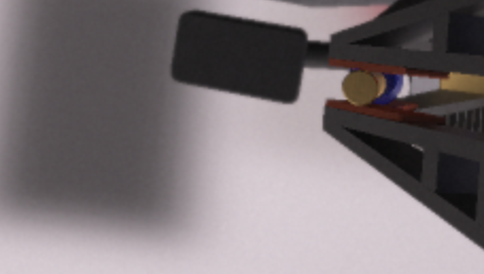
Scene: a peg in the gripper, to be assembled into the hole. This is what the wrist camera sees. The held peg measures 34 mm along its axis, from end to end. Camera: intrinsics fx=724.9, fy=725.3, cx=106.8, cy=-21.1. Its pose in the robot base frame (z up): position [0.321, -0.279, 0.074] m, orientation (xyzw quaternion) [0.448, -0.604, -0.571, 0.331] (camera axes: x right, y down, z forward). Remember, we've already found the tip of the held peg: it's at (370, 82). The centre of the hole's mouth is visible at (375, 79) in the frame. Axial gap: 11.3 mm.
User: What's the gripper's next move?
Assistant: It's lined up and straight, so guide it straight in.
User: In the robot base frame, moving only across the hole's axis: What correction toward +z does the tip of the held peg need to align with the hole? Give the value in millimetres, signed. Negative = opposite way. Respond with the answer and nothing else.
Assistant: -0.6
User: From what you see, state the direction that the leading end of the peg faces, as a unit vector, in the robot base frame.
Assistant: [-1.00, 0.00, -0.06]
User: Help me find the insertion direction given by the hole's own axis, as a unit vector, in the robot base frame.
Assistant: [-1.00, 0.00, -0.06]
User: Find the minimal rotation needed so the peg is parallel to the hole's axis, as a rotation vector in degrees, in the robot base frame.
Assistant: [0, 0, 0]
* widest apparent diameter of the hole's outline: 36 px
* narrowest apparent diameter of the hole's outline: 33 px
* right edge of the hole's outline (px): (393, 79)
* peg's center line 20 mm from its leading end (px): (364, 85)
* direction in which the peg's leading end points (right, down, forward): [0.39, 0.10, 0.92]
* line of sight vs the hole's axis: 3 degrees
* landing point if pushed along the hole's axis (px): (373, 81)
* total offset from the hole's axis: 0.7 mm
